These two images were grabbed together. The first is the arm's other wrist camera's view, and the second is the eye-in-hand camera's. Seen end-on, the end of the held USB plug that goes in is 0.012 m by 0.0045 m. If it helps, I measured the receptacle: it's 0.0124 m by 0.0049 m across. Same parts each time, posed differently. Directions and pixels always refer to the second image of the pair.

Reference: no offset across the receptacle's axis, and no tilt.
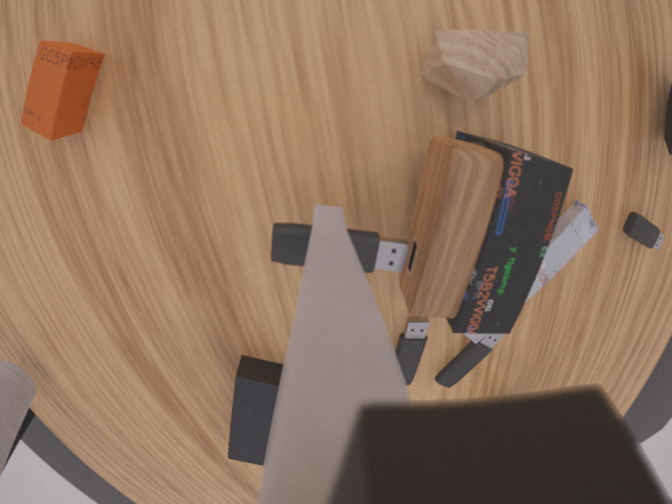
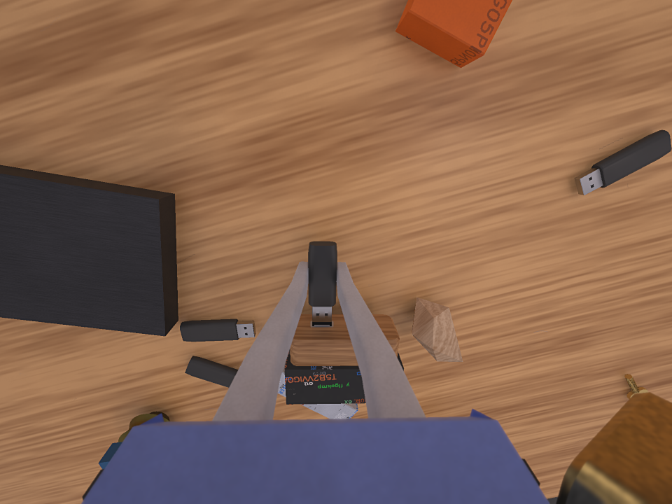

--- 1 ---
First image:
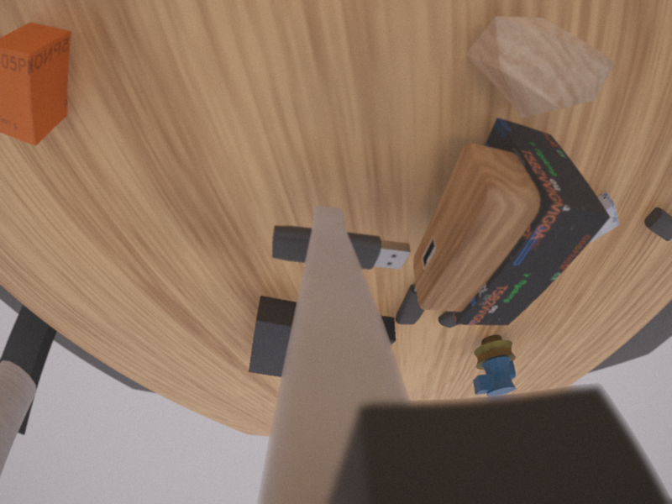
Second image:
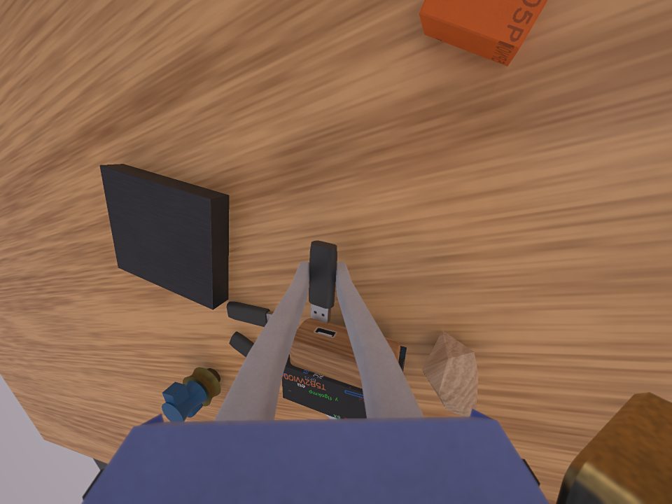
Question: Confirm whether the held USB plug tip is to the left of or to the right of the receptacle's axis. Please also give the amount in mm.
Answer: Left, 3 mm
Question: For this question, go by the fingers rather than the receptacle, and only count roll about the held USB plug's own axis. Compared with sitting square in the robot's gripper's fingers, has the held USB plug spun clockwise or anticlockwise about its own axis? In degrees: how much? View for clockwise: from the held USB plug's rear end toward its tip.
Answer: Clockwise, 28 degrees

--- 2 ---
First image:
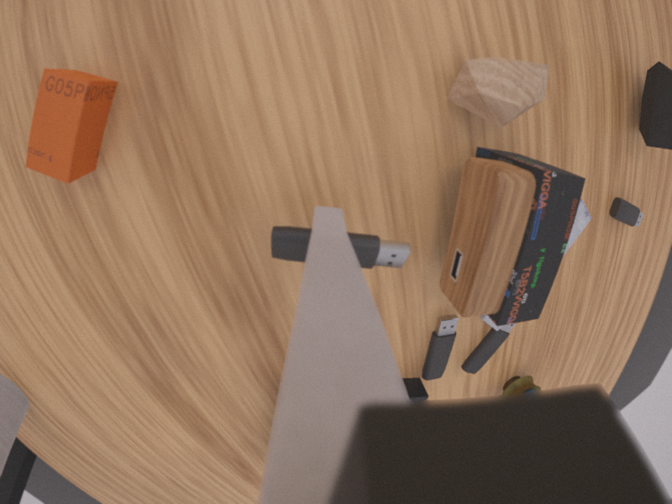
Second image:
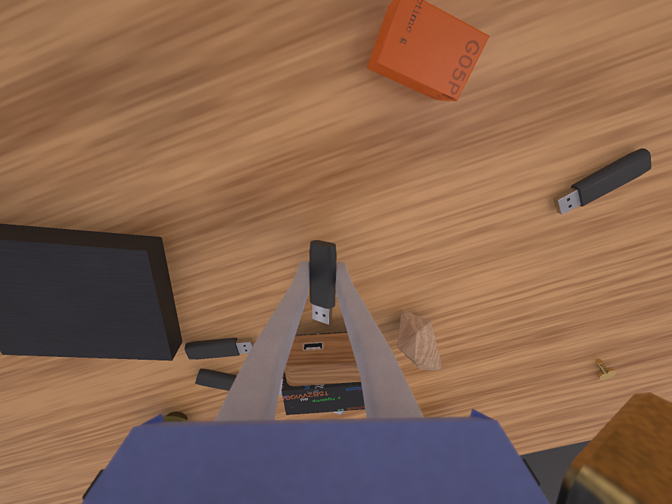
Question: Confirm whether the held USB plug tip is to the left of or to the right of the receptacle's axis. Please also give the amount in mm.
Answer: Right, 7 mm
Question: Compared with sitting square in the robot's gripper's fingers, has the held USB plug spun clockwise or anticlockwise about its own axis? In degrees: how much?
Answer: Clockwise, 30 degrees

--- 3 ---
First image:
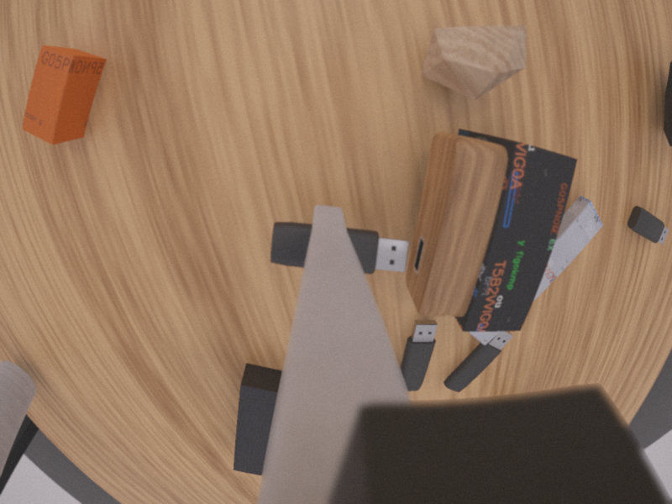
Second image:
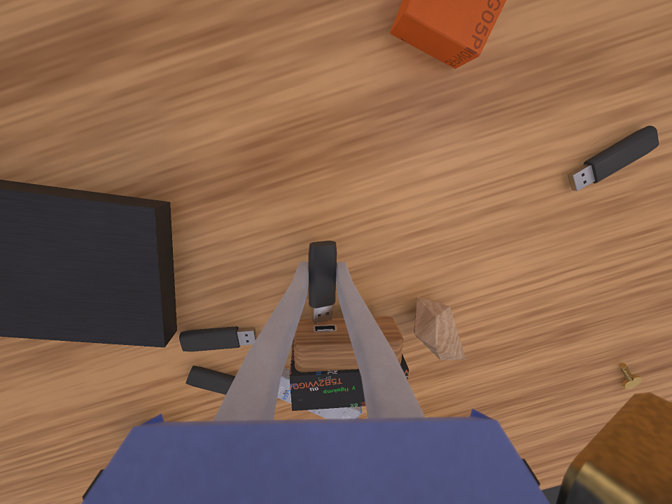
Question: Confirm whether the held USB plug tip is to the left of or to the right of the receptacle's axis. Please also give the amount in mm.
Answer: Left, 2 mm
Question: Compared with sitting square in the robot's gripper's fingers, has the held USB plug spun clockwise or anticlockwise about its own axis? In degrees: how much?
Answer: Anticlockwise, 20 degrees
